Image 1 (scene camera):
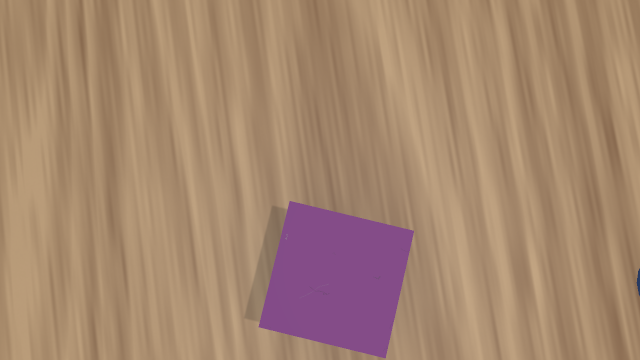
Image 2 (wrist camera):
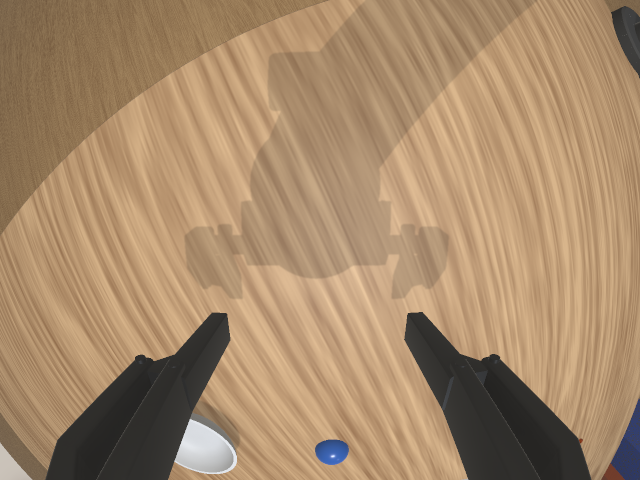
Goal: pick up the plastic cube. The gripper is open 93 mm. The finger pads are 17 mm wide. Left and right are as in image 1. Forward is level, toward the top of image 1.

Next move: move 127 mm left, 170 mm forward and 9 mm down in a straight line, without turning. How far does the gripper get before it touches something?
About 141 mm
